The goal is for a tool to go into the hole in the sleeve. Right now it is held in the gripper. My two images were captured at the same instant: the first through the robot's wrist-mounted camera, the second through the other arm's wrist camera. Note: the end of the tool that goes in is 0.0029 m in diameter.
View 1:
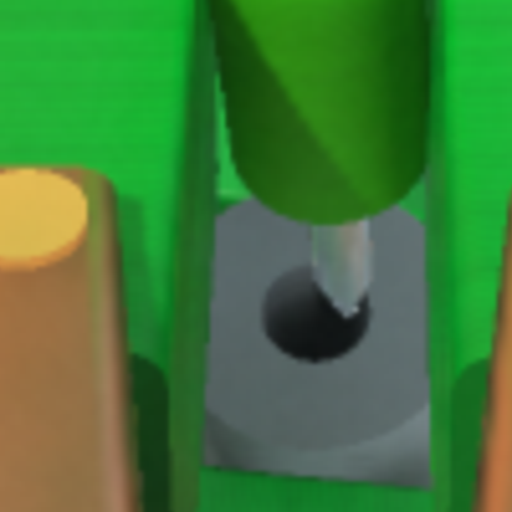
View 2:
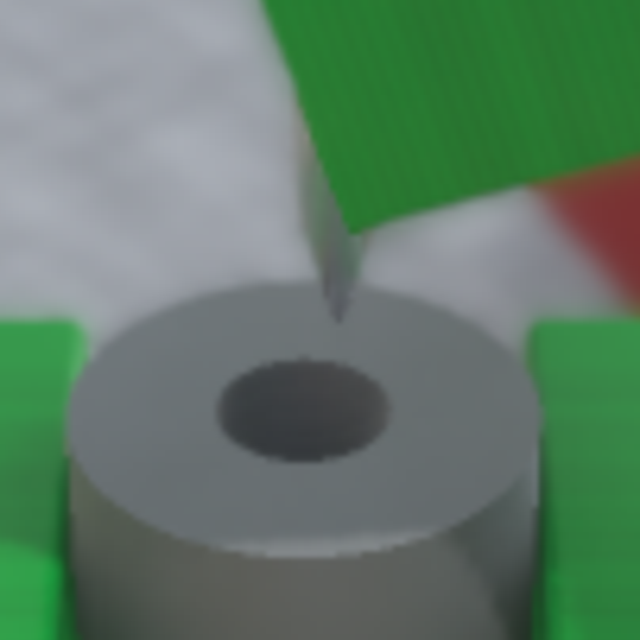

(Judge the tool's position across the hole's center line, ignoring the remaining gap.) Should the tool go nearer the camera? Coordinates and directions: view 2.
Yes
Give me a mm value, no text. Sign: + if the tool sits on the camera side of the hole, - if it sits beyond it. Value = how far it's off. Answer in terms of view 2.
-1.8
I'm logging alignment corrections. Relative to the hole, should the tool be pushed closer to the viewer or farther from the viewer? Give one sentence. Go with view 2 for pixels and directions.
It should be pushed closer to the viewer.
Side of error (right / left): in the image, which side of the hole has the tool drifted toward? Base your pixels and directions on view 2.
Right
